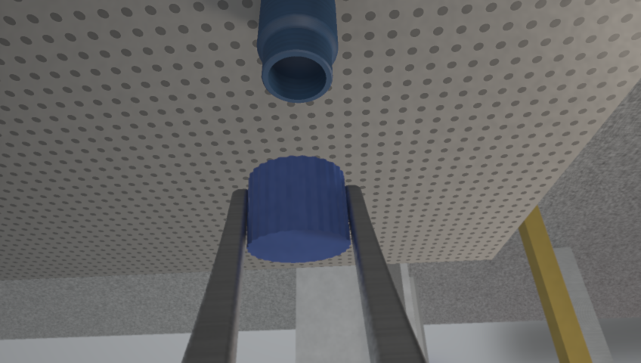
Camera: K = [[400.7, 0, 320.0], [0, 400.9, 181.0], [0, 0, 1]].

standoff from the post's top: 46.3 mm
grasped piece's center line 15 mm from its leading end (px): (298, 218)
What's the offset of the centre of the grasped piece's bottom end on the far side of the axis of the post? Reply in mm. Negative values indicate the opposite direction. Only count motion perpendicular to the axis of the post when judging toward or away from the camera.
4.3
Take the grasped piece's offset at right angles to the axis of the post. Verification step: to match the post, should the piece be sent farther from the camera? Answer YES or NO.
NO
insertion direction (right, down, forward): [-0.02, -0.85, 0.53]
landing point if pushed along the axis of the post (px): (297, 86)
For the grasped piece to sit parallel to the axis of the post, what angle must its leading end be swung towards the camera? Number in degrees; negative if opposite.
-4
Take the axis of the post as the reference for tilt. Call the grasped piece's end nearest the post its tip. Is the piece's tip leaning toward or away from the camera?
It's leaning toward the camera.
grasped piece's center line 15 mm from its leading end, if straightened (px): (296, 217)
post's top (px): (297, 79)
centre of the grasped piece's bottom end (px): (296, 180)
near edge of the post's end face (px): (297, 51)
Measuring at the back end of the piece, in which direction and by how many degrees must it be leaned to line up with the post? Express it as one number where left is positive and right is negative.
+2°
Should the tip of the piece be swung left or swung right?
It should be swung right.
